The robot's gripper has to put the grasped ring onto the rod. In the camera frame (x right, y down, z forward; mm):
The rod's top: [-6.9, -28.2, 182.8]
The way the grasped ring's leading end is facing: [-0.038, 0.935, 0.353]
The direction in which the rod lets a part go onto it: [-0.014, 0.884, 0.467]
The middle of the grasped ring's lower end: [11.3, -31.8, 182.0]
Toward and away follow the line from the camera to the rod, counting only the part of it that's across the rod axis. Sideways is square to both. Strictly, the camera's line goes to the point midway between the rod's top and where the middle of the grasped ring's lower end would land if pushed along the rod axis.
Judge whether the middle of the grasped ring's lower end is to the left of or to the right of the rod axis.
right
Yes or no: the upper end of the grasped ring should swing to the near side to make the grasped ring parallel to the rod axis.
yes
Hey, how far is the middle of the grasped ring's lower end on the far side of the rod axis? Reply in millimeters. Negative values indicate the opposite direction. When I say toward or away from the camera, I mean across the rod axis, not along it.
+1.3
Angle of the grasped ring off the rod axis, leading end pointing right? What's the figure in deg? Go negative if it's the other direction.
-1
